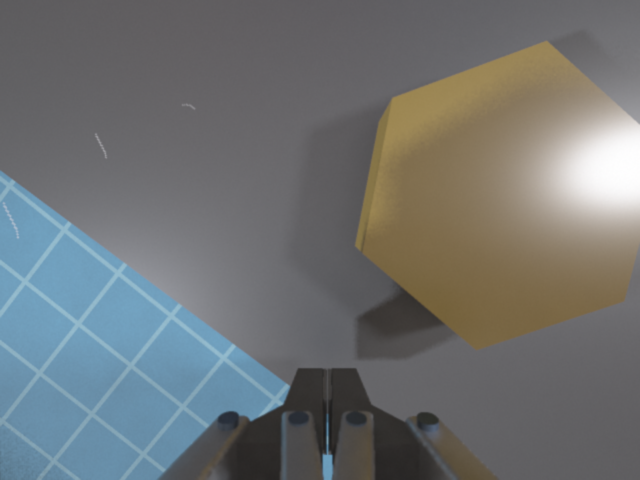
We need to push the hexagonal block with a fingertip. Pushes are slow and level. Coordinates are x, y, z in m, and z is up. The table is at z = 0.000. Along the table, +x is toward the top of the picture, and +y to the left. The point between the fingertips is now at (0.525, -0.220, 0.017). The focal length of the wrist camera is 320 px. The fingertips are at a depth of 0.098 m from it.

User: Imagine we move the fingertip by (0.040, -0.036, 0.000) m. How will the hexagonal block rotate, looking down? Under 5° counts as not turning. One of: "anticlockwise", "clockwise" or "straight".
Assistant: straight
